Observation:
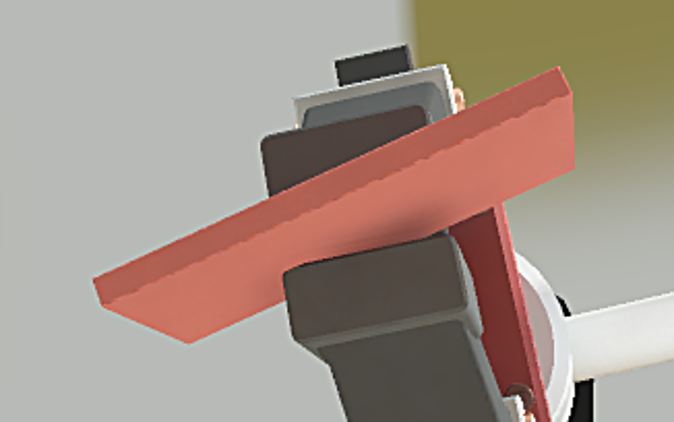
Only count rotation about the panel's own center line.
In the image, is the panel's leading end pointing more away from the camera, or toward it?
toward

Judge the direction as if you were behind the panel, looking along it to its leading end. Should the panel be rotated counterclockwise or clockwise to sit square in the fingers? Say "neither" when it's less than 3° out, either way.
counterclockwise

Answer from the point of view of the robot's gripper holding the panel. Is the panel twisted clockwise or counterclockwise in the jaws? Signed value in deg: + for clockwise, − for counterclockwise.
13
